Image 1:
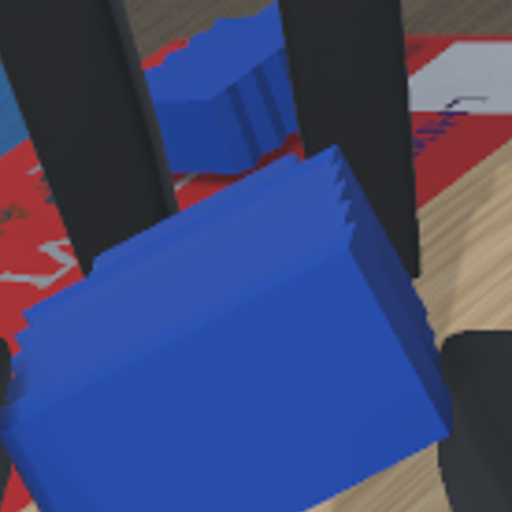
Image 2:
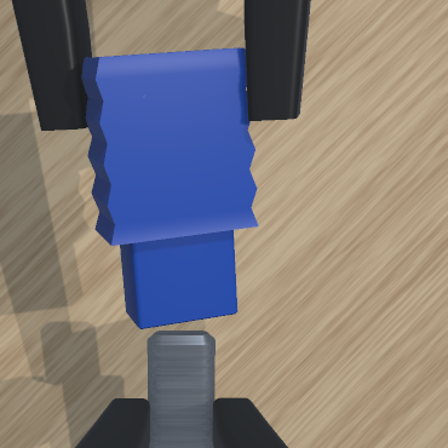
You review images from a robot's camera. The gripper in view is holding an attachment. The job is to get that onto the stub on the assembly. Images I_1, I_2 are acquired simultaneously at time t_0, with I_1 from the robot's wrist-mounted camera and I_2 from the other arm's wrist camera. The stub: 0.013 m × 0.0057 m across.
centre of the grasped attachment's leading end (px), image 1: (225,263)
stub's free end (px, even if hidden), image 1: (258,369)
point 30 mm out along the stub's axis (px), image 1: (237,503)
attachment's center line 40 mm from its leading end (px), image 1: (225,414)
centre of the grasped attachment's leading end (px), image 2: (181,313)
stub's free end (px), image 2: (181,332)
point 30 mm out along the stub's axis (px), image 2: (181,175)
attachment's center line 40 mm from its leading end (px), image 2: (164,78)
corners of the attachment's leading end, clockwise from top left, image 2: (125,312), (219,298), (239,314), (139,330)
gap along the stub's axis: 7.3 mm
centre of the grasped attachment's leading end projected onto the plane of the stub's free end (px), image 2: (181,352)
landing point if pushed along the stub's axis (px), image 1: (231,239)
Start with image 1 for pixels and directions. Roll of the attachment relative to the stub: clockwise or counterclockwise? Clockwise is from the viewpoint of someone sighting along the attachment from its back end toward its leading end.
counterclockwise
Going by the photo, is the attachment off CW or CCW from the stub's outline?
It's off 17° CCW.
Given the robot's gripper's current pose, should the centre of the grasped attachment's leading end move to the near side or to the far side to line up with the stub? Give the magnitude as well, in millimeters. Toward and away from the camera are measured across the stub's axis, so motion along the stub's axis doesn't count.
far side, 10.0 mm
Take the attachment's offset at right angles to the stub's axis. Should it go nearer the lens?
No
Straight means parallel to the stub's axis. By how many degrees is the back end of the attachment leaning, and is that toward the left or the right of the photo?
3°, toward the right.
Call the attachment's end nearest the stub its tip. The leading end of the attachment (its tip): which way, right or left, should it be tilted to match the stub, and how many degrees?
Right, 3°
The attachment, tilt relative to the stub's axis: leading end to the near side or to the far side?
far side
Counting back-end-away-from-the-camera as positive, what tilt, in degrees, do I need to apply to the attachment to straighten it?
2 degrees
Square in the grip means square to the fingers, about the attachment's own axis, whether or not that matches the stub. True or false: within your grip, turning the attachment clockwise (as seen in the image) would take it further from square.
False
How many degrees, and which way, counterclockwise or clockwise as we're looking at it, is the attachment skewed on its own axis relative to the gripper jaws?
28 degrees counterclockwise
